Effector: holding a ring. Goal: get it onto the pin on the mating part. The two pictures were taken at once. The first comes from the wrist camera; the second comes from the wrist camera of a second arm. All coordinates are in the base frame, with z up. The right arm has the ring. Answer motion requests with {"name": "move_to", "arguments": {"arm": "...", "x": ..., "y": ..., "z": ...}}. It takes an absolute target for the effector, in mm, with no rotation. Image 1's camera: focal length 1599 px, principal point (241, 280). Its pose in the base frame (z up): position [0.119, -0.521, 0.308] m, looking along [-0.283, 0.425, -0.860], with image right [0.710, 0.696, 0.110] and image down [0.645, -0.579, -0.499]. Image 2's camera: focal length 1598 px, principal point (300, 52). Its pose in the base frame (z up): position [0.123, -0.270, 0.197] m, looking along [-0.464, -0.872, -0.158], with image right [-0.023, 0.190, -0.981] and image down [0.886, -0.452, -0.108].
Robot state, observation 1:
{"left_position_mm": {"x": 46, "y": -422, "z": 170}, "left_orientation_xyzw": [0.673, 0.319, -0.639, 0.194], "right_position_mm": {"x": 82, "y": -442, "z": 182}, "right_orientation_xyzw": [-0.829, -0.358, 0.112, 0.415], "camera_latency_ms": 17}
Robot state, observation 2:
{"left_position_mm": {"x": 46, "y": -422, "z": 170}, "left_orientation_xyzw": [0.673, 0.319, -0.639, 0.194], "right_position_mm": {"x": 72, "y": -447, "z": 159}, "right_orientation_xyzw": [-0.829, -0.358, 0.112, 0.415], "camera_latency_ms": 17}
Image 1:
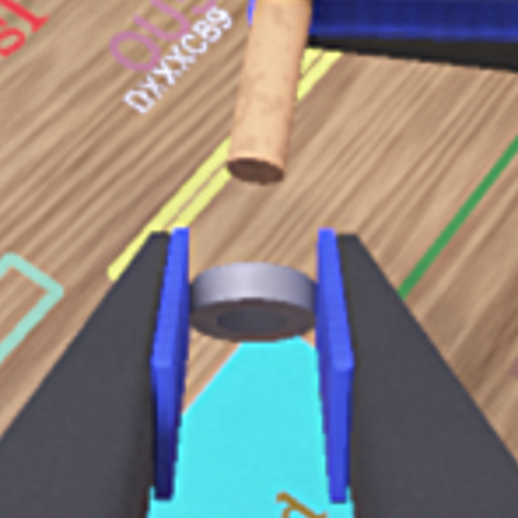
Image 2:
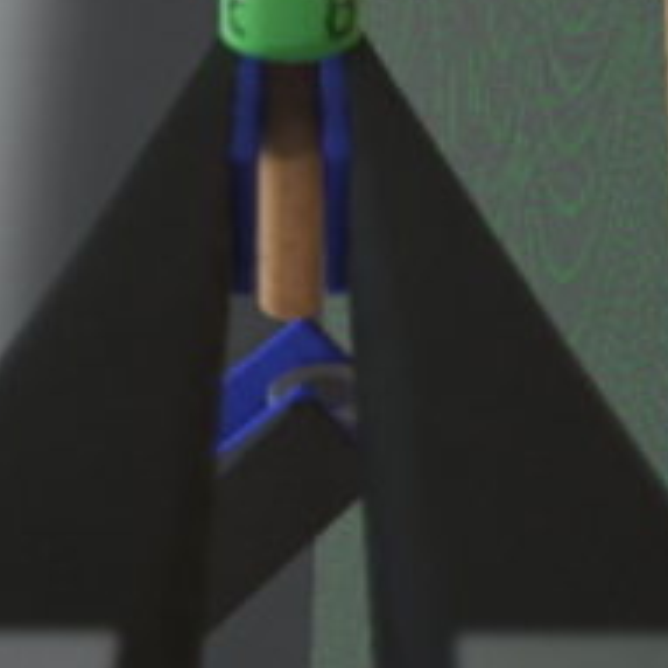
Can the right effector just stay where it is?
{"name": "move_to", "arguments": {"arm": "right", "x": 72, "y": -447, "z": 159}}
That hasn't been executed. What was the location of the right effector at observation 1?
{"x": 82, "y": -442, "z": 182}
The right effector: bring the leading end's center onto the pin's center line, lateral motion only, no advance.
{"name": "move_to", "arguments": {"arm": "right", "x": 71, "y": -449, "z": 163}}
